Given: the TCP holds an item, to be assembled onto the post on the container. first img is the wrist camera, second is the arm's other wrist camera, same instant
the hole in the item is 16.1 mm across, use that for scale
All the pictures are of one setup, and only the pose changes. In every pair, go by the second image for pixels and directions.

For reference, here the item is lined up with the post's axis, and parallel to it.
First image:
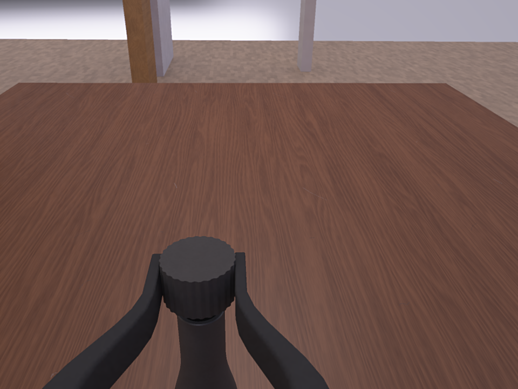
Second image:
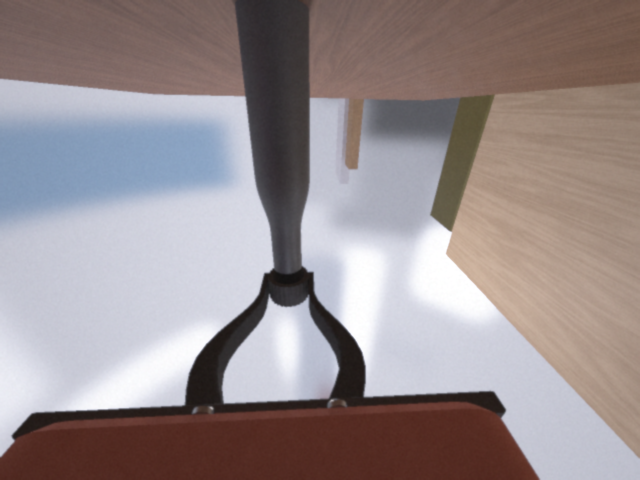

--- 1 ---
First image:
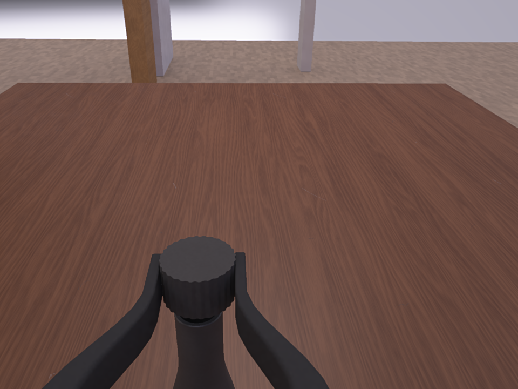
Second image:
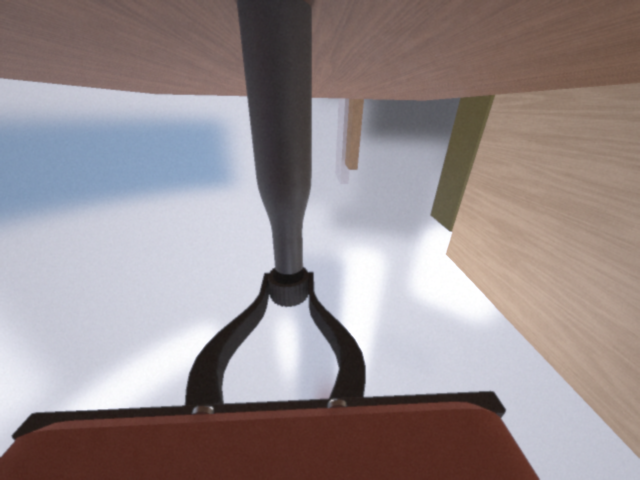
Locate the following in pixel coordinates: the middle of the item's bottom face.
[288, 274]
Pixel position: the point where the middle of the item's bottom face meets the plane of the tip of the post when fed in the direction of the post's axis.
[287, 265]
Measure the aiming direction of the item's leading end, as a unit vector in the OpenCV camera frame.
[0.02, -0.88, -0.48]
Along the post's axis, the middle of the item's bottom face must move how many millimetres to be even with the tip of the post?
5.5 mm

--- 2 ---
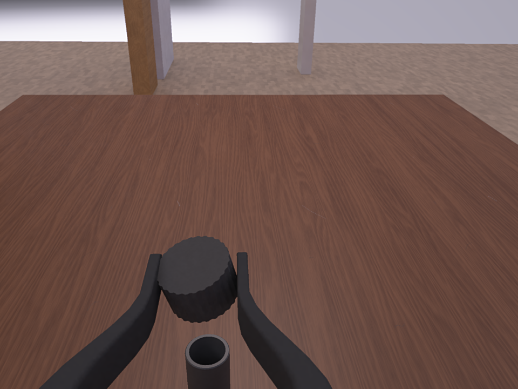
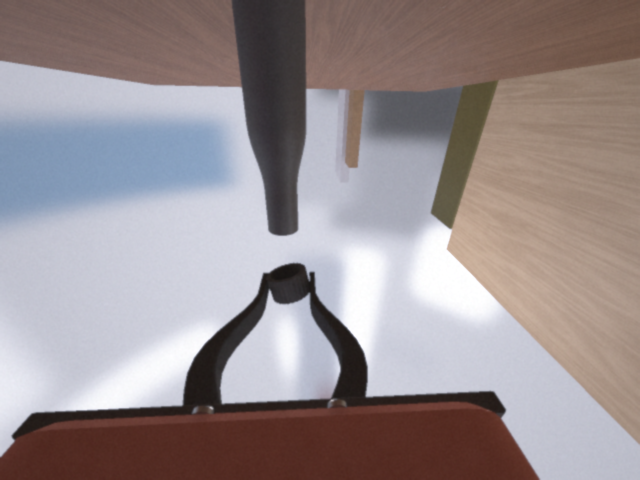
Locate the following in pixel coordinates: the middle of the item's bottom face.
[286, 271]
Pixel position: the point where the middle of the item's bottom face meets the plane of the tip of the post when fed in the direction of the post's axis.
[283, 229]
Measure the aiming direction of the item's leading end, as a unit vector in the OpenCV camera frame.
[-0.21, -0.92, -0.32]
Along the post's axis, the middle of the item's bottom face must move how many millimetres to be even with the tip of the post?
24.1 mm

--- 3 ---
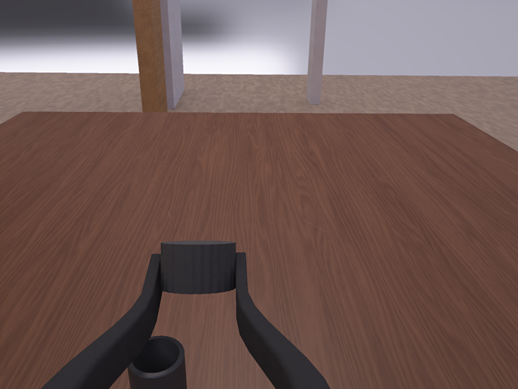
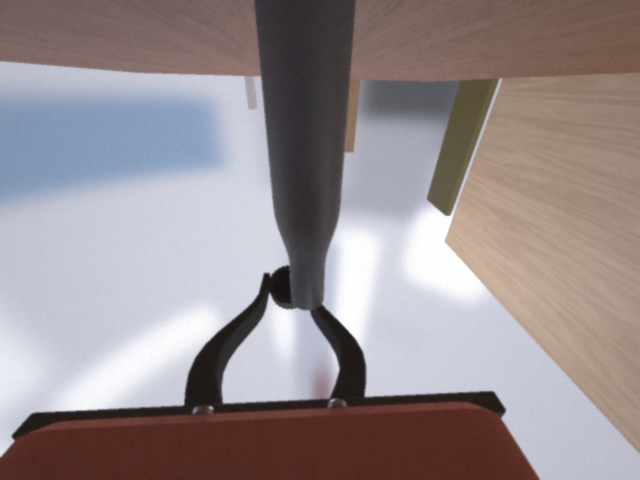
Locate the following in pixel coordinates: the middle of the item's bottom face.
[288, 283]
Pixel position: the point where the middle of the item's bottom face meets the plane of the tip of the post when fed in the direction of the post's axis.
[287, 272]
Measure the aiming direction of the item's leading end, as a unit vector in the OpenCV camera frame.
[0.06, -0.49, -0.87]
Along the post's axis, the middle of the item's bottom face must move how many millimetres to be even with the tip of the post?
7.1 mm
